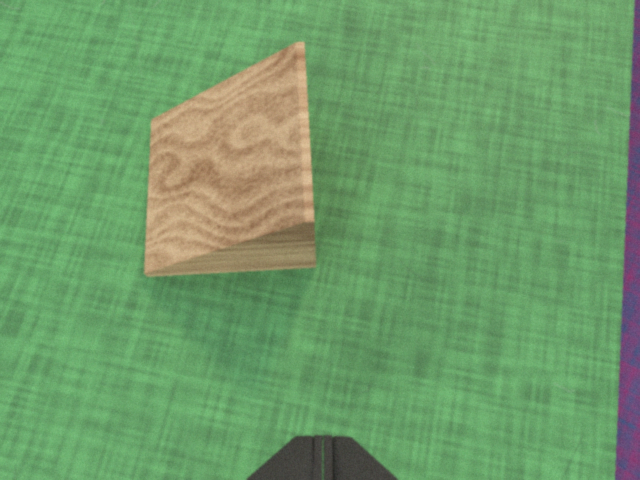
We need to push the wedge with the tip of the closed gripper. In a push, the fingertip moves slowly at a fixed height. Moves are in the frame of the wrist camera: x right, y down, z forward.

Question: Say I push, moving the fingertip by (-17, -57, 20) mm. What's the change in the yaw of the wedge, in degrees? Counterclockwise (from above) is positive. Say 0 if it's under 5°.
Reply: 0
